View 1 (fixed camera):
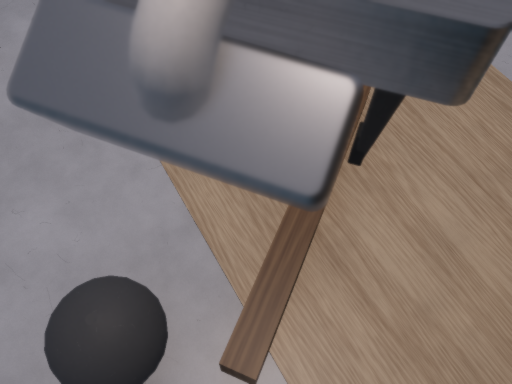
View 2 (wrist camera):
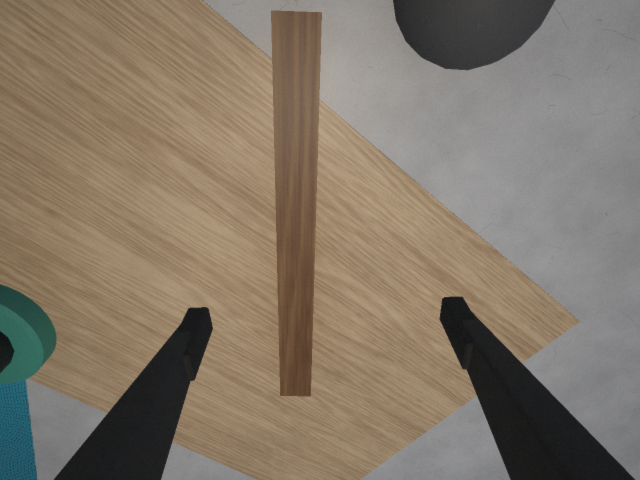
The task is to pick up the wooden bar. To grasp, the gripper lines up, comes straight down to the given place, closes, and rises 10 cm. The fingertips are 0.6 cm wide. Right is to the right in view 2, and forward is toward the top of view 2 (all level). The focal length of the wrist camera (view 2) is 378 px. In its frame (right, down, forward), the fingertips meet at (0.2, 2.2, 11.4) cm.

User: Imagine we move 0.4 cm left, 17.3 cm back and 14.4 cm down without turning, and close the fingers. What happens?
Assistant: It's held firmly, and lifts cleanly.
